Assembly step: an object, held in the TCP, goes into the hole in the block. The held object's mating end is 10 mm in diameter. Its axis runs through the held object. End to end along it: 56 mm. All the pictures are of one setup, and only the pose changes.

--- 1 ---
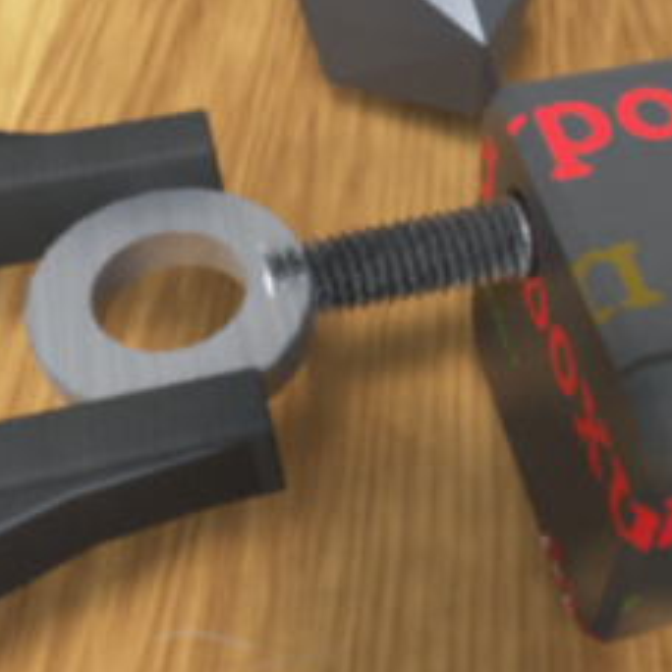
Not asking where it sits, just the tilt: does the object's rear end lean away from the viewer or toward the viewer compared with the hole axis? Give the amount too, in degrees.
0°
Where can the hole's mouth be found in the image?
(521, 236)
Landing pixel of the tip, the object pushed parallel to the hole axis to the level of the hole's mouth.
(521, 236)

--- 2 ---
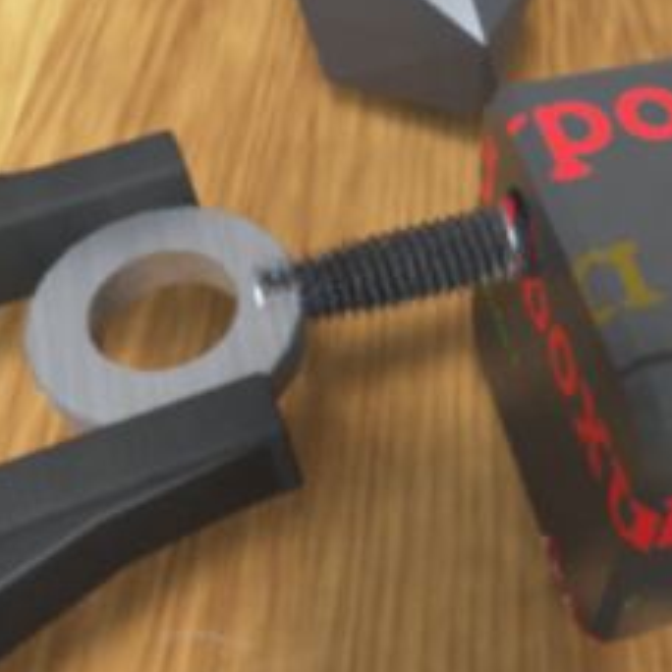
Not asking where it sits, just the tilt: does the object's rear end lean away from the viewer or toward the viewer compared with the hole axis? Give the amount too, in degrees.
2° away
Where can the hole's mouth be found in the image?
(521, 236)
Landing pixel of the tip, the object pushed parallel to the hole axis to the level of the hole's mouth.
(518, 239)

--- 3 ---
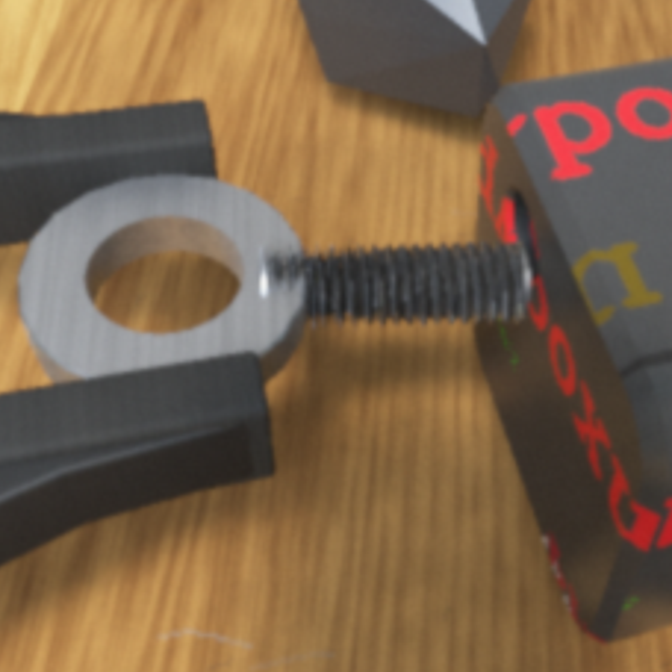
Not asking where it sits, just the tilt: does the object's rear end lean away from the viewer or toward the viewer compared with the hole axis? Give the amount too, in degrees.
1° away
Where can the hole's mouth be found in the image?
(521, 236)
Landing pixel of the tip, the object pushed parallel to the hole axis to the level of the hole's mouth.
(530, 280)

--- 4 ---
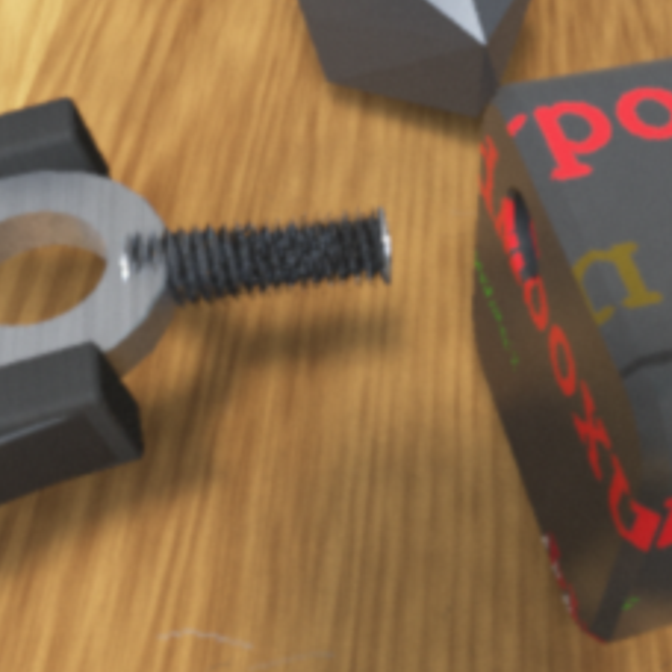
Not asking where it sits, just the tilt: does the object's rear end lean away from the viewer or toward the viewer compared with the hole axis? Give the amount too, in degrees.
3° away
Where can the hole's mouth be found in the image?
(521, 236)
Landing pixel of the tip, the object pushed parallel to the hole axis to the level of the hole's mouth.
(508, 222)

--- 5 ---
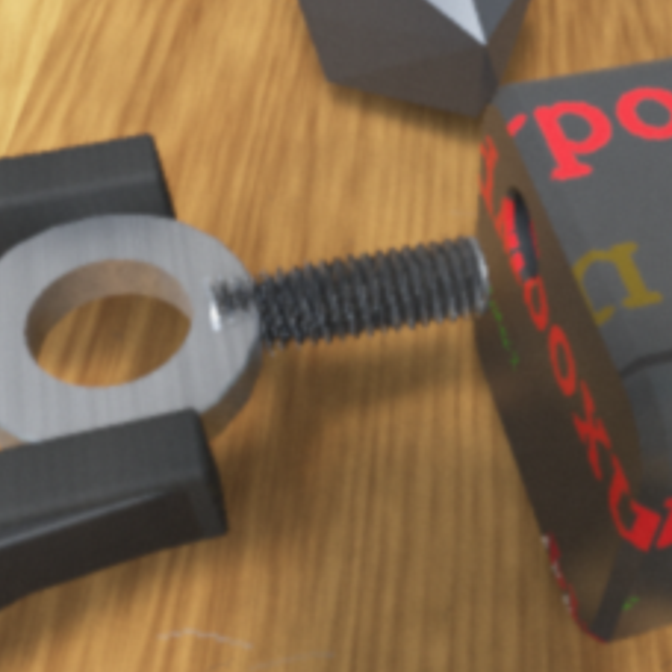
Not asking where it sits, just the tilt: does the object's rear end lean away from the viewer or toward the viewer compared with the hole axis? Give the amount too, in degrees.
2° toward
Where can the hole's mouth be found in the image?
(521, 236)
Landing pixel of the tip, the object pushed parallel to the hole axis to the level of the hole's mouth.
(532, 264)

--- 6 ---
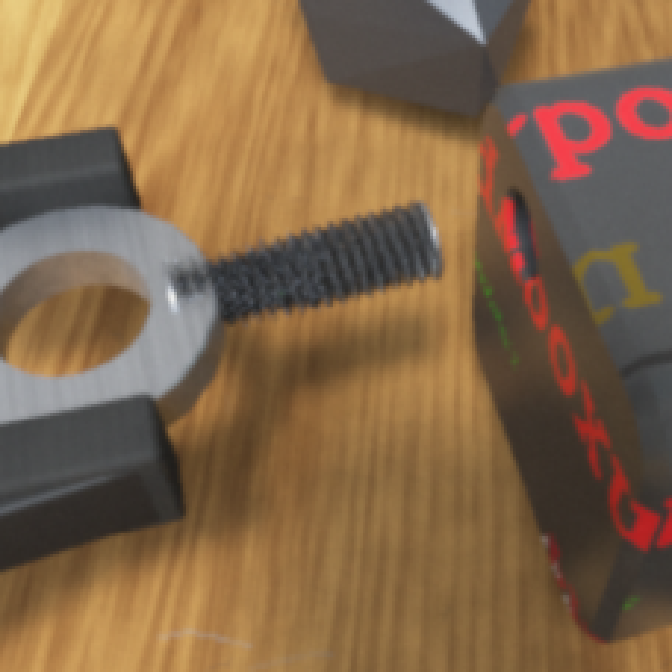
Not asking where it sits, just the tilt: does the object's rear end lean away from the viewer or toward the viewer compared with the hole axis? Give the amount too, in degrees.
2° toward
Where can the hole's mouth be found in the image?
(521, 236)
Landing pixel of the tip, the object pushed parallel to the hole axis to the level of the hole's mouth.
(517, 222)

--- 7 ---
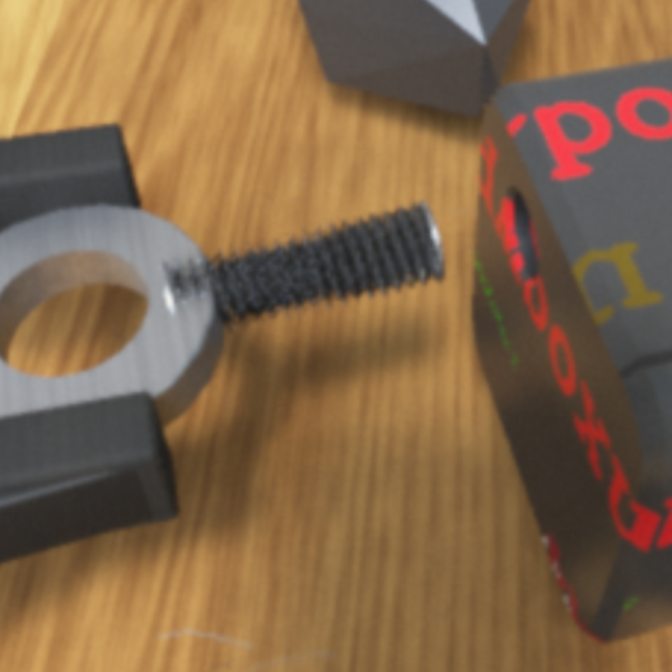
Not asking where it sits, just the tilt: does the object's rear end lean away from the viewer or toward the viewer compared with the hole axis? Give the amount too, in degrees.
1° away
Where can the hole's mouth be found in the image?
(521, 236)
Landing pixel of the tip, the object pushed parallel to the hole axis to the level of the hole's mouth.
(521, 223)
